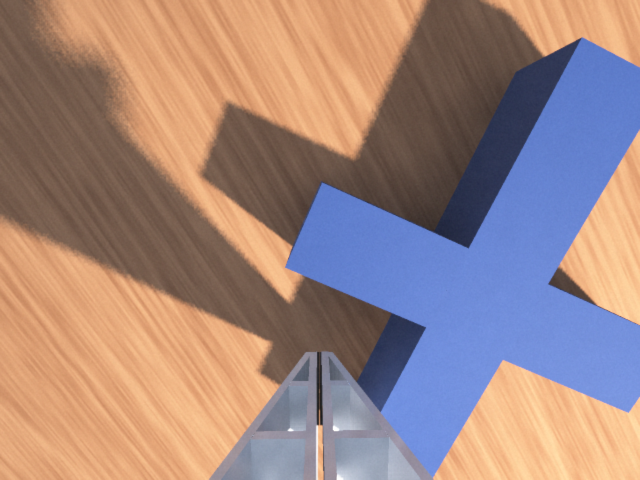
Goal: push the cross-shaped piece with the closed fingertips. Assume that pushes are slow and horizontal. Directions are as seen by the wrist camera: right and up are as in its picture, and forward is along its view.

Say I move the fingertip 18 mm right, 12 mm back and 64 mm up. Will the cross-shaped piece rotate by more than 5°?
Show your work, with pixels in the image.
The push goes from (319, 370) to (372, 193).
In the image, it goes mostly up.
The center of mass is at (465, 289).
The push's line passes left of the center of mass.
Pushing up, left of the center of mass, turns it clockwise.
Answer: Yes.

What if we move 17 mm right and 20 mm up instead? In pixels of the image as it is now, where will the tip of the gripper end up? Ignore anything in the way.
(364, 317)
